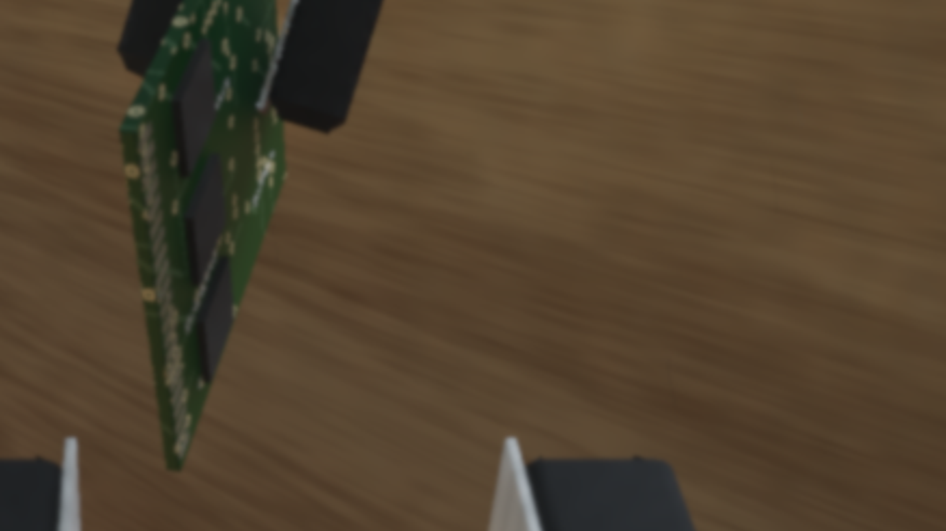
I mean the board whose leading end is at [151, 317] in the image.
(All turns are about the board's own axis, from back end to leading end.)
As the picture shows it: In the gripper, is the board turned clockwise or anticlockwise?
Anticlockwise
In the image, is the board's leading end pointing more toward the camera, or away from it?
Toward
